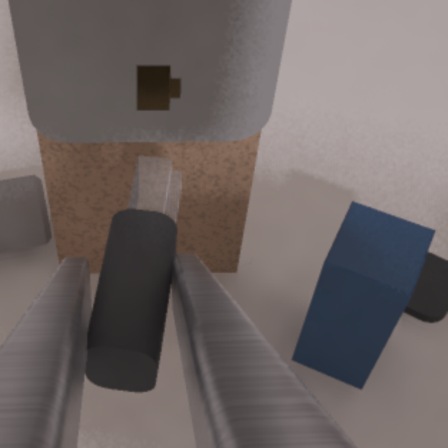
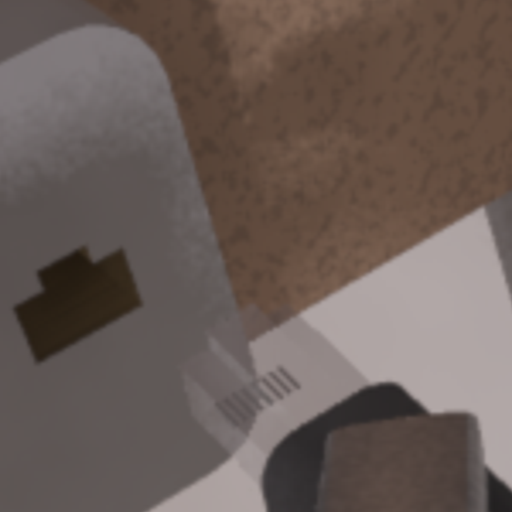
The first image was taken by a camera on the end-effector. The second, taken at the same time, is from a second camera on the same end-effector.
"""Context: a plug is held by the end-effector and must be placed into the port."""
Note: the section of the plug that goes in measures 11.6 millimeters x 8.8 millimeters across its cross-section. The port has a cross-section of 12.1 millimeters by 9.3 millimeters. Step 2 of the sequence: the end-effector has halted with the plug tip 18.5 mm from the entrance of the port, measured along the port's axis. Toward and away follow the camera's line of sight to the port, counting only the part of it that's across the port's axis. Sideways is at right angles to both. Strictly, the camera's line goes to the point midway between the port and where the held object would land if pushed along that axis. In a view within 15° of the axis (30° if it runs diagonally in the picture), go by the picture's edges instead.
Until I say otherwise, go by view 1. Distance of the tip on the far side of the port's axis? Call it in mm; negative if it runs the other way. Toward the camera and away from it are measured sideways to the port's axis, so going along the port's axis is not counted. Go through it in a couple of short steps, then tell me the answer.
View 1: tip at (155, 176), port at (153, 88)
View 2: tip at (238, 357), port at (79, 306)
Let g be the gap along the axis, d the offset away from view 1's camera, and s the offset to the right in view 1
s ≈ 0.0 mm
In view 1 it looks 17.2 mm out along the axis: 0.66 g + 0.76 d = 17.2
In view 2 it looks -6.3 mm across the axis (down is positive): -0.94 d - 0.35 s = -6.3
Solving: g = 18.3 mm, d = 6.7 mm
Answer: +6.7
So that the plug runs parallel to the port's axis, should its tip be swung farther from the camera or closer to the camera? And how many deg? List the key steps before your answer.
Tip at (155, 176)
30 mm back along its center line: (132, 299)
If it were straight, that would be at (157, 300)
The difference has a component of 0.0 px closer to the camera
At about 3.04 px/mm, that's 0.0 / 3.04 = 0.0 mm
Its back end leans asin(0.0 / 30) = 0° that way
Answer: 0°
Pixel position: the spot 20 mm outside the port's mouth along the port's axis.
(154, 158)
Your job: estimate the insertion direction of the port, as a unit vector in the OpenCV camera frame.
[0.01, -0.83, 0.56]
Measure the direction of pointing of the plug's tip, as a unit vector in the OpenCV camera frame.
[0.15, -0.82, 0.55]
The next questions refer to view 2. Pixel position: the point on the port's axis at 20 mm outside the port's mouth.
(185, 403)
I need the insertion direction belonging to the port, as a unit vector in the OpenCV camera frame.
[-0.59, -0.53, 0.61]
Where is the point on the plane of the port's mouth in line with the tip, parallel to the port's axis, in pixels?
(138, 271)
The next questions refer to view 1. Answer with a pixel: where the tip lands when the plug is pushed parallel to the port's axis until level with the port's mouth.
(154, 112)
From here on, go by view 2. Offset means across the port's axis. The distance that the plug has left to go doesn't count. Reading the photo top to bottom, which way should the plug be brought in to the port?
Toward the bottom
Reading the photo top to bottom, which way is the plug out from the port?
Toward the top
